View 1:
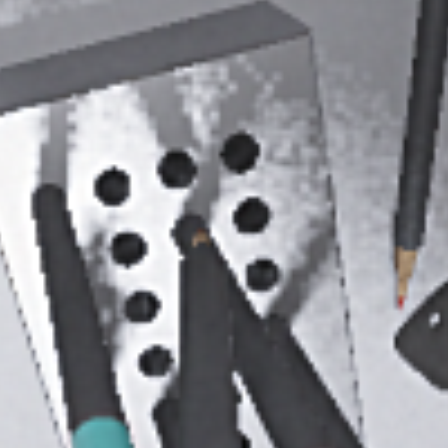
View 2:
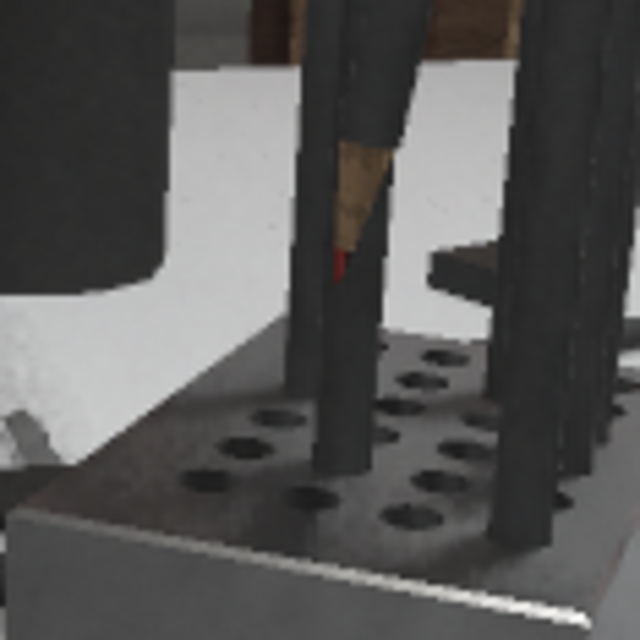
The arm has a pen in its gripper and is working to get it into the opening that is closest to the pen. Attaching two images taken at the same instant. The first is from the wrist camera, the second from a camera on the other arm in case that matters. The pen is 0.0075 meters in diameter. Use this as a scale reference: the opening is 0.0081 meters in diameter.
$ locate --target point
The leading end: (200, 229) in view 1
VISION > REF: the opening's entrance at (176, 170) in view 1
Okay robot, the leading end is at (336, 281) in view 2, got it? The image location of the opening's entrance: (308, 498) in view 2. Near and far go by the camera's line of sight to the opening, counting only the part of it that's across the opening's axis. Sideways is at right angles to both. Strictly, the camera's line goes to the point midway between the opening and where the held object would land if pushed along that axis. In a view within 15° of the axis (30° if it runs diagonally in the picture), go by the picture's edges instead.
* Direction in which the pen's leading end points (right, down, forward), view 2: [-0.21, 0.88, 0.42]
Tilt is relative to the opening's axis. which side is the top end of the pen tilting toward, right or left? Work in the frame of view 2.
right
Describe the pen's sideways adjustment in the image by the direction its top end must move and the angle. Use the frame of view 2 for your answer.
Left, 8°
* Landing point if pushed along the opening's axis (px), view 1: (177, 187)
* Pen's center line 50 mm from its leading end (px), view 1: (206, 346)
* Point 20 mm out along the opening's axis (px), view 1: (194, 200)
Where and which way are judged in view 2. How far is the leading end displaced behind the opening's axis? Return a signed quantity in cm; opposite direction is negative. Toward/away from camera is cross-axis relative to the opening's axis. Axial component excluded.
+0.3
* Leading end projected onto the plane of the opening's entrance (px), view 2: (322, 490)
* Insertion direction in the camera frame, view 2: [-0.07, 0.93, 0.36]
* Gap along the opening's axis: 2.6 cm
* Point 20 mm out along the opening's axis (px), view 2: (319, 340)
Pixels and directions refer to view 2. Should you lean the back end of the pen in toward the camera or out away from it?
away
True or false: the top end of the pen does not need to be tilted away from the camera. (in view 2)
False
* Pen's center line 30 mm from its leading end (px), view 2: (393, 30)
